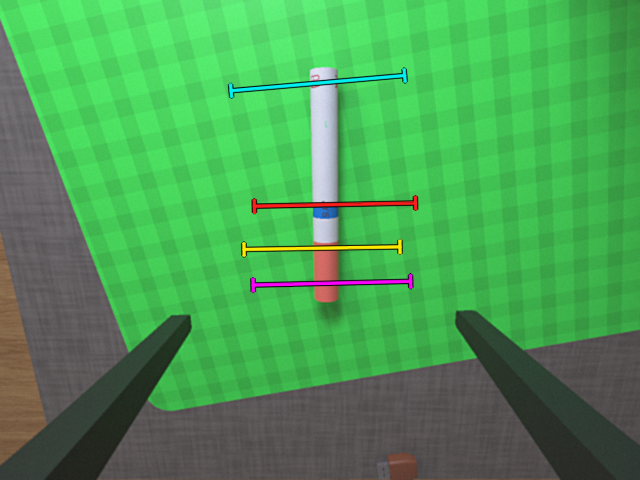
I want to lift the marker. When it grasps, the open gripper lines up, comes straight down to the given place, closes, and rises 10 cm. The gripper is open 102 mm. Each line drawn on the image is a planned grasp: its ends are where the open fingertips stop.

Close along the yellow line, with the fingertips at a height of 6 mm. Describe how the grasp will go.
It's held firmly, and lifts cleanly.
